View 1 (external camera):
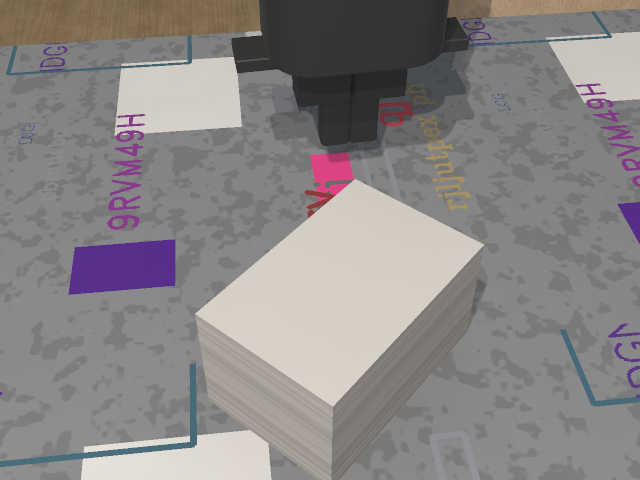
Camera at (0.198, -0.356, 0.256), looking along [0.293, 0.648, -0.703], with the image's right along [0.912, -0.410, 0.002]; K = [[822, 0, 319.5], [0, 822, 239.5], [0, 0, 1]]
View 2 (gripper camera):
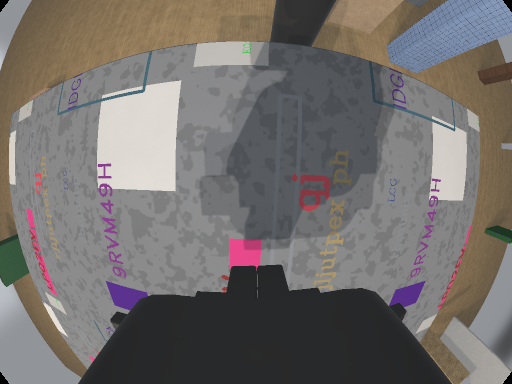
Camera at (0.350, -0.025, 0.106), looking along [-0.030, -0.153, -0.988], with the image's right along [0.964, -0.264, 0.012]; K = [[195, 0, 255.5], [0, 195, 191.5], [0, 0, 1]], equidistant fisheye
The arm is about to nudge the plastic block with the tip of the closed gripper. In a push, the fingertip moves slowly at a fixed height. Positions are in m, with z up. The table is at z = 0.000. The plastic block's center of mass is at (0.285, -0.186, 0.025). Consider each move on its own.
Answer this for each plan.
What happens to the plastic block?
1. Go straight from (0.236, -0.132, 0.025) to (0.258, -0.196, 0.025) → It slides, and turns counterclockwise by about 40° (seen from above).
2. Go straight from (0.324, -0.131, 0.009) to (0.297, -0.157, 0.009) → It slides, and turns counterclockwise by about 10° (seen from above).
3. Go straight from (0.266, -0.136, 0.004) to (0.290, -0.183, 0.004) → It slides, and turns clockwise by about 40° (seen from above).
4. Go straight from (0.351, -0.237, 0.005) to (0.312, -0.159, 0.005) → It slides, and turns counterclockwise by about 50° (seen from above).
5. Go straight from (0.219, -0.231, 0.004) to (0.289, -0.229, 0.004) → It slides, and turns counterclockwise by about 40° (seen from above).
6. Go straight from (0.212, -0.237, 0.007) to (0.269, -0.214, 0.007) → It slides, and turns counterclockwise by about 25° (seen from above).
